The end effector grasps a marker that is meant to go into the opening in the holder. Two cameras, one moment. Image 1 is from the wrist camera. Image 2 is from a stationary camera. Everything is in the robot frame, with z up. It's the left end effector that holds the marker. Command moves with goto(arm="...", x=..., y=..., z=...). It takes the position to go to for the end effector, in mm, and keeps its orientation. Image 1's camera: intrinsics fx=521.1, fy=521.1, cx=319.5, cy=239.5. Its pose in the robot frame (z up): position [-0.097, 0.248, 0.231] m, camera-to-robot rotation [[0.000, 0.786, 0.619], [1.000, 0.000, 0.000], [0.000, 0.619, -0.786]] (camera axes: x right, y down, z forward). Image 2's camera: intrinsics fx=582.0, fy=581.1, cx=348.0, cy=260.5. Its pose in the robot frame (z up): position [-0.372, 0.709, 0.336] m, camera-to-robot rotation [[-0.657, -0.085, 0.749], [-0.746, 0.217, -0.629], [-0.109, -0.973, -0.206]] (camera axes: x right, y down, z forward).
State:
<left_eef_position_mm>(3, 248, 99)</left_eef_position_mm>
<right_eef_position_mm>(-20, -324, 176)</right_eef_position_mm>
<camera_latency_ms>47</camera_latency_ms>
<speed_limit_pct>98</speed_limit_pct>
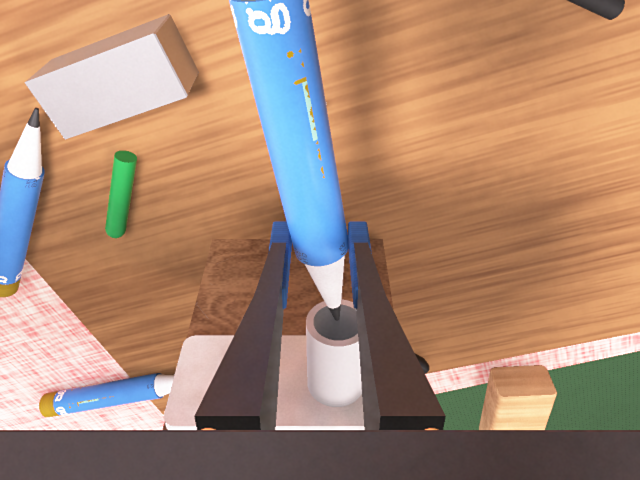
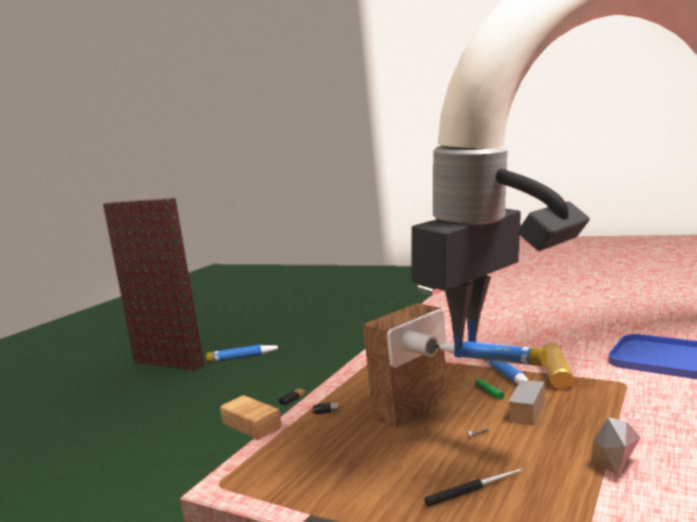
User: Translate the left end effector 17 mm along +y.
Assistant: goto(arm="left", x=3, y=265, z=99)
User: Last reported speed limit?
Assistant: 98%
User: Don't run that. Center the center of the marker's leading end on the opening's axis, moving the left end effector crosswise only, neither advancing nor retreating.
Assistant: goto(arm="left", x=3, y=248, z=98)
